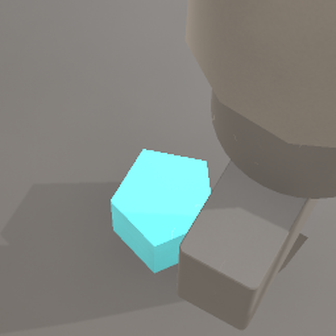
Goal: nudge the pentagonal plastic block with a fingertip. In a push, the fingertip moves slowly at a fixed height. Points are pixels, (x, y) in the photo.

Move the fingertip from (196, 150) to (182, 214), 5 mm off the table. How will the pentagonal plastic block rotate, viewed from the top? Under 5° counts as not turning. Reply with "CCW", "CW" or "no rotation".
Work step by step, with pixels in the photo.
In the photo, it goes mostly down.
The center of mass is at (165, 210). Projected to the push's height, it's at (165, 220).
The push's line passes right of the center of mass.
Pushing down, right of the center of mass, turns it clockwise.
Answer: CW
